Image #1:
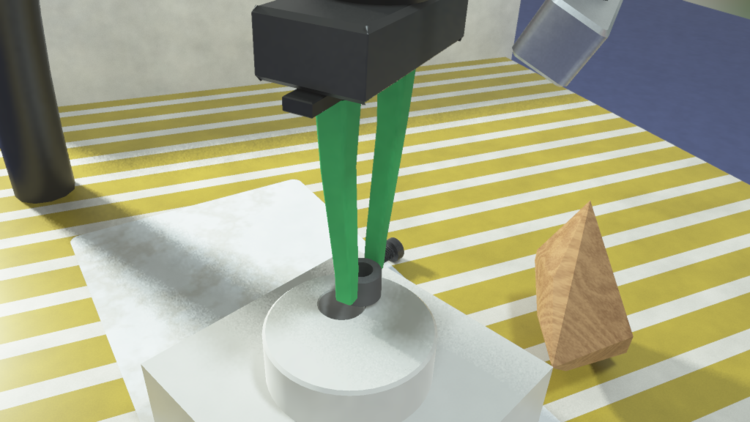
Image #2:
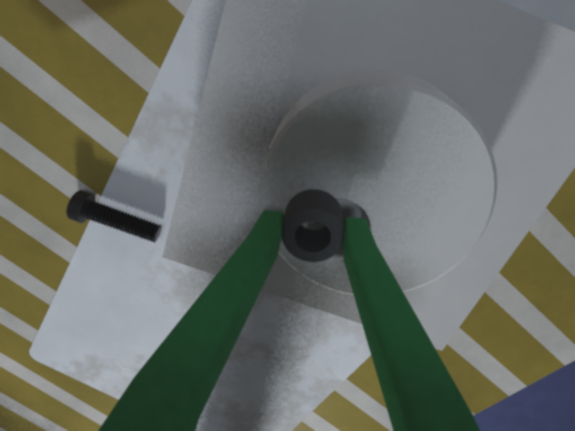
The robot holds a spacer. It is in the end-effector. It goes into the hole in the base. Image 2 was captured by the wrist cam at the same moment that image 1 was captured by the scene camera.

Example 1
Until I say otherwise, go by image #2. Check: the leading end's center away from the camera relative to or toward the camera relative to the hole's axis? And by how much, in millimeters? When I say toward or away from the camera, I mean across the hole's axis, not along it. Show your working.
Image #2: leading end at (313, 215), hole at (338, 228)
Image #1: leading end at (361, 293), hole at (341, 303)
Let g be the gap along the axis, d the offset away from image #2's camera, and s the offset to the right in image #2
s ≈ -9.6 mm
In image #2 it looks -5.6 mm out along the axis: 0.48 g + 0.88 d + 0.05 s = -5.6
In image #1 it looks 5.2 mm out along the axis: 0.76 g + 0.27 d - 0.59 s = 5.2
Solving: g = 1.8 mm, d = -6.8 mm
=> 6.8 mm toward

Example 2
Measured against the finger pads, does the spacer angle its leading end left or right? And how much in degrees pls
1 degree left
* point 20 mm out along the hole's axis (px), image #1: (342, 273)
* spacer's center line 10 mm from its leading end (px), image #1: (361, 278)
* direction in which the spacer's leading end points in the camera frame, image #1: [-0.02, 0.85, 0.53]
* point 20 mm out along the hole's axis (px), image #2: (339, 256)
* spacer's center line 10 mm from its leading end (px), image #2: (313, 228)
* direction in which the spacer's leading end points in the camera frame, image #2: [0.07, -0.47, 0.88]
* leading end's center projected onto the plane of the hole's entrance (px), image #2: (313, 213)
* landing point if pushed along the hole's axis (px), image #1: (360, 296)
